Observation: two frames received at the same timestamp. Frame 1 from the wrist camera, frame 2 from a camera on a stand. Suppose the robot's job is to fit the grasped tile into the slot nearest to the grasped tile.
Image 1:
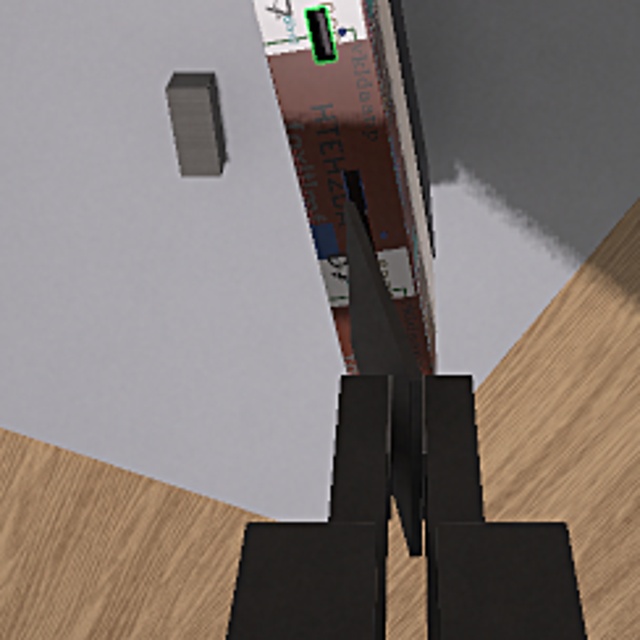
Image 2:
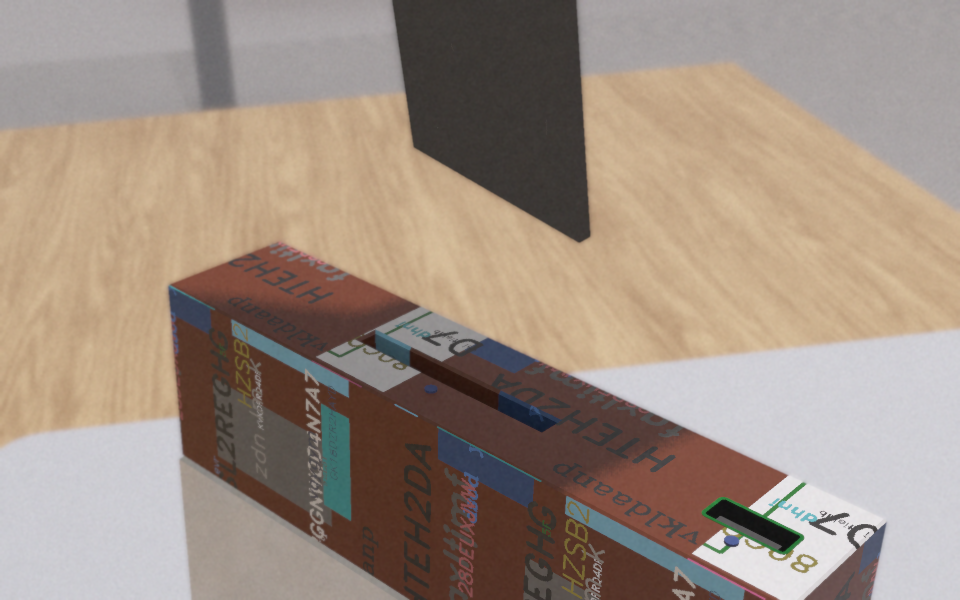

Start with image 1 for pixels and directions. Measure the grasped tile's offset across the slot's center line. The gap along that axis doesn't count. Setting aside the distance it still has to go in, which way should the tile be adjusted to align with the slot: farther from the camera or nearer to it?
Farther

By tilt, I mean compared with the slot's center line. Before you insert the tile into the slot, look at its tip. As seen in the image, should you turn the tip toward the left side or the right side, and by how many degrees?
The right side, 11 degrees

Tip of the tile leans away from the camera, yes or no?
Yes

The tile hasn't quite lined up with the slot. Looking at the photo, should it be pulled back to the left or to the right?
It should be pulled back to the right.

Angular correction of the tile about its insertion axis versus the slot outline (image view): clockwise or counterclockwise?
counterclockwise
